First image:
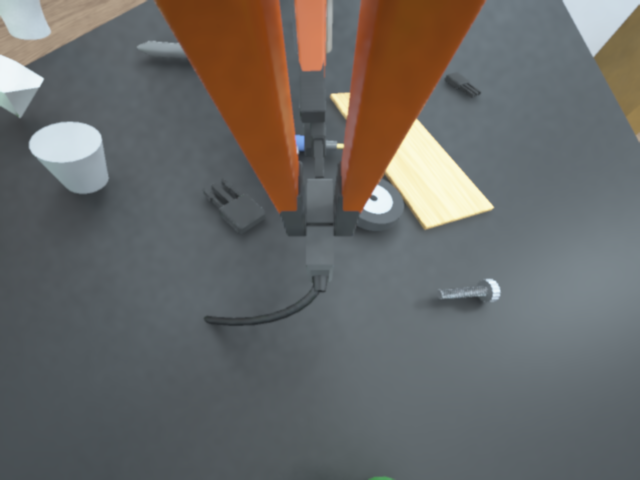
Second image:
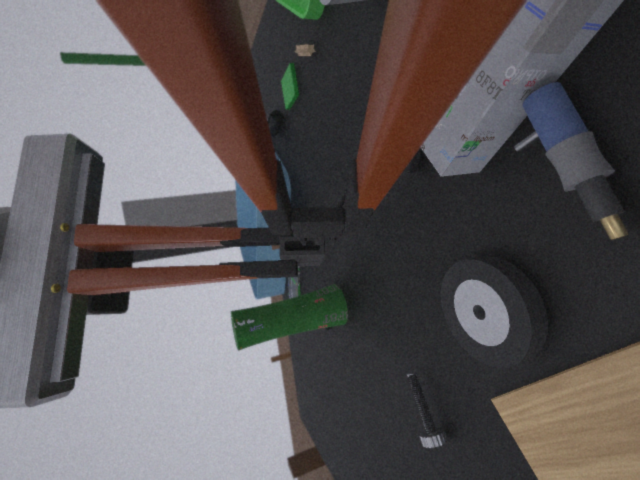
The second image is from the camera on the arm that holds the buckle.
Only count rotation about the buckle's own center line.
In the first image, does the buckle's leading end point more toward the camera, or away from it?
toward

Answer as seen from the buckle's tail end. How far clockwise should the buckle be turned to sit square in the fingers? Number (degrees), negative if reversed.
0

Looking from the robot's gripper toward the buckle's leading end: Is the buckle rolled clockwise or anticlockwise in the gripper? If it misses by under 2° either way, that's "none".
none
